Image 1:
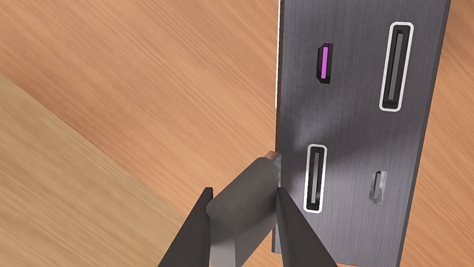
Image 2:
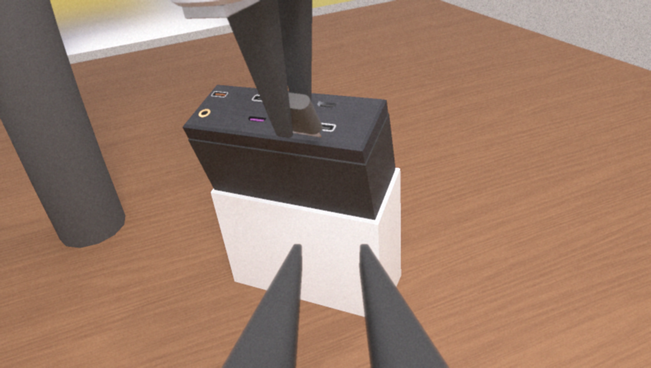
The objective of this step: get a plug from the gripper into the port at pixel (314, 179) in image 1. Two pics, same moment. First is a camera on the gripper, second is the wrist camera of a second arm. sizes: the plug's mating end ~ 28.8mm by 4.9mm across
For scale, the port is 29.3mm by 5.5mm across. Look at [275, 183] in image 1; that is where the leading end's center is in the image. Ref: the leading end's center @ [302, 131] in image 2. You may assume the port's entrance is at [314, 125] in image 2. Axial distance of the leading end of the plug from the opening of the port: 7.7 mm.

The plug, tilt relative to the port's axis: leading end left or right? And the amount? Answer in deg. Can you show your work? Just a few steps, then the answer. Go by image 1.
Leading end at [275, 183]
30 mm back along its center line: [233, 227]
If it were straight, that would be at [259, 230]
The difference has a component of 26.2 px left
At about 3.0 px/mm, that's 26.2 / 3.0 = 8.7 mm
Its back end leans asin(8.7 / 30) = 17° that way, so its leading end points right
Answer: 17° right
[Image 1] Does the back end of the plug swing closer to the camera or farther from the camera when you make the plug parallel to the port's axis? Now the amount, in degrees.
6° closer
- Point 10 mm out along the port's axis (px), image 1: [312, 193]
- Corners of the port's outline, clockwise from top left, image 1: [310, 145], [324, 147], [319, 211], [305, 209]
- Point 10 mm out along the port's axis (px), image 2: [311, 114]
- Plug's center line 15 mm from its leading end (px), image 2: [296, 119]
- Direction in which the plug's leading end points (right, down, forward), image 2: [0.24, 0.41, 0.88]
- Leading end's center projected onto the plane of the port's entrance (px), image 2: [305, 139]
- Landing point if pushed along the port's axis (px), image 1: [278, 173]
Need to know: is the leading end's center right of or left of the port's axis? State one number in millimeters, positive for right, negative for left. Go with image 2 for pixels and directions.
-8.5
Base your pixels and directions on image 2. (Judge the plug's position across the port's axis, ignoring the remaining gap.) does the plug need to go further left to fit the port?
no
